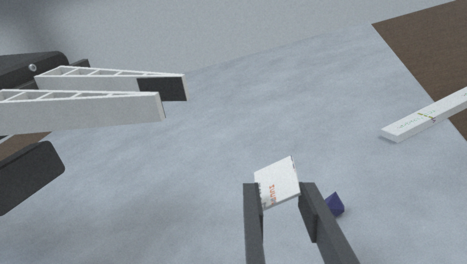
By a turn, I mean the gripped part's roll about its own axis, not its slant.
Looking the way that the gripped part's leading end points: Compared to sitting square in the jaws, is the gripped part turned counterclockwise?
yes

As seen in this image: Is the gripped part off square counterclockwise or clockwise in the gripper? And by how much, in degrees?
counterclockwise, 30 degrees

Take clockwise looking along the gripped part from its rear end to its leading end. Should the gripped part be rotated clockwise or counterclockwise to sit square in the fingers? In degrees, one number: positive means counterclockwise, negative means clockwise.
-30
